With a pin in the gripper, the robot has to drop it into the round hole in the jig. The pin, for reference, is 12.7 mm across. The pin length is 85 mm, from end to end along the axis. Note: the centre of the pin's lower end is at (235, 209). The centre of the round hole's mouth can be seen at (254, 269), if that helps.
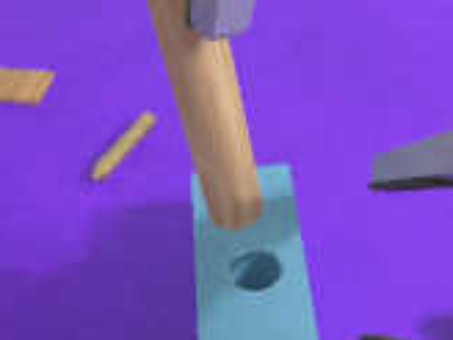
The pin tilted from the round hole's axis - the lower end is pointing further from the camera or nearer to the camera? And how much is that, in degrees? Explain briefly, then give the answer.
Lower end at (235, 209)
50 mm back along its center line: (188, 18)
If it were straight, that would be at (215, 15)
The difference has a component of 0.0 px further from the camera
At about 2.98 px/mm, that's 0.0 / 2.98 = 0.0 mm
Its back end leans asin(0.0 / 50) = 0° that way
Answer: 0°

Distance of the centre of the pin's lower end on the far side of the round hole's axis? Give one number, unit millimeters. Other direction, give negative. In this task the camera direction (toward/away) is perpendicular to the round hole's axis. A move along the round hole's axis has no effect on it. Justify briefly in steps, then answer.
Lower end at (235, 209), round hole at (254, 269)
Gap along the axis ≈ 20.9 mm
Pushed straight in, it lands at (242, 268)
Its miss has a component of 1.7 px further from the camera
Scale that way ≈ 3.09 px/mm
Offset = 1.7 / 3.09 = 0.6 mm
Answer: +0.6

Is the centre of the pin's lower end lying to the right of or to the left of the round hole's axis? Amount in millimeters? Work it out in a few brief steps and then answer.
Lower end at (235, 209), round hole at (254, 269)
Gap along the axis ≈ 20.9 mm
Pushed straight in, it lands at (242, 268)
Its miss has a component of 12.6 px to the left
Scale that way ≈ 4.07 px/mm
Offset = 12.6 / 4.07 = 3.1 mm
Answer: 3.1 mm left

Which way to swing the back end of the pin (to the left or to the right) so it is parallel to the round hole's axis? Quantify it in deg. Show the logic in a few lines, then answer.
Lower end at (235, 209)
50 mm back along its center line: (188, 18)
If it were straight, that would be at (215, 15)
The difference has a component of 27.7 px to the left
At about 5.53 px/mm, that's 27.7 / 5.53 = 5.0 mm
Its back end leans asin(5.0 / 50) = 6° that way, so its lower end points to the right
Answer: 6° right
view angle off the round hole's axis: 40°
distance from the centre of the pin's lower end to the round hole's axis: 3.1 mm
